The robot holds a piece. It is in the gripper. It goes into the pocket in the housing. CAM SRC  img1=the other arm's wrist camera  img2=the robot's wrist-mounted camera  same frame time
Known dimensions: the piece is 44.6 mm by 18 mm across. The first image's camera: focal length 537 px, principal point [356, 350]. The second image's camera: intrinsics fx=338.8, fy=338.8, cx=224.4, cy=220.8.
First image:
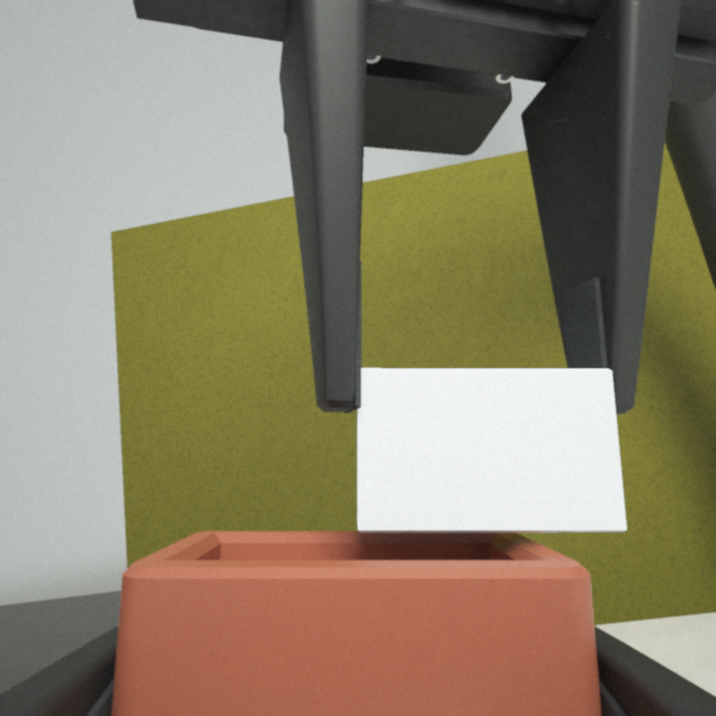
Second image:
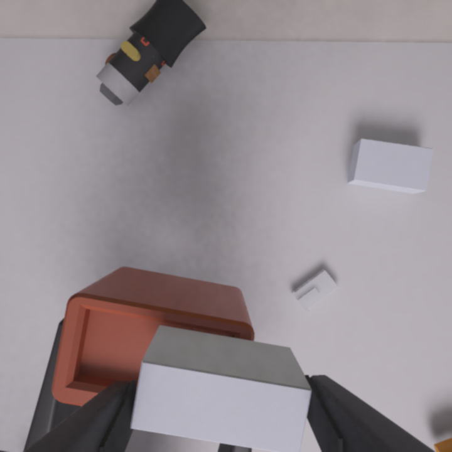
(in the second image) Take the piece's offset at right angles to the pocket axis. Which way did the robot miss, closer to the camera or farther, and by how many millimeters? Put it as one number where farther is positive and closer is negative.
-5.0 mm

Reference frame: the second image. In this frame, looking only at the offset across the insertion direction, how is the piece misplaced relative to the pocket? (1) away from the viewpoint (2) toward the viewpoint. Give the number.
2

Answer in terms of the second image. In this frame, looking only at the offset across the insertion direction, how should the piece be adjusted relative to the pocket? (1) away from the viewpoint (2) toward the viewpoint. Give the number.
1

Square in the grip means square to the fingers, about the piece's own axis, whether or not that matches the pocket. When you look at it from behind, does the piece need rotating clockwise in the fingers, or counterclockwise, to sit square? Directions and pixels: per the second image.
counterclockwise

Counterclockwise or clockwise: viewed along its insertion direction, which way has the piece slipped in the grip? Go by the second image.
It has slipped clockwise in the grip.

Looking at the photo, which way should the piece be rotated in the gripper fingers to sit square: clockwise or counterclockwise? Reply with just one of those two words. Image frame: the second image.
counterclockwise

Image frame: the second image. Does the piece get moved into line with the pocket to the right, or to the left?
left
